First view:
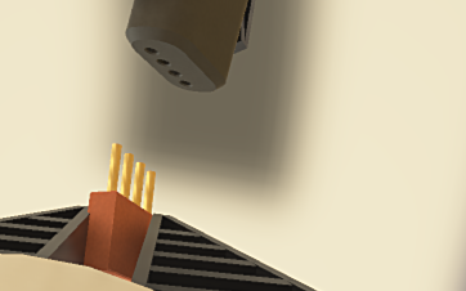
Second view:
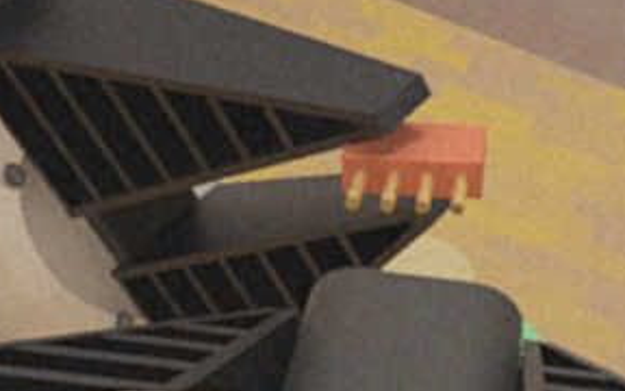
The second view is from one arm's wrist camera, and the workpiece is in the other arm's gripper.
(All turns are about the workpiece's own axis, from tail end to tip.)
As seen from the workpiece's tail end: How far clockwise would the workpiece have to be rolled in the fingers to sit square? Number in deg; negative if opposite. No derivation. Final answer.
27
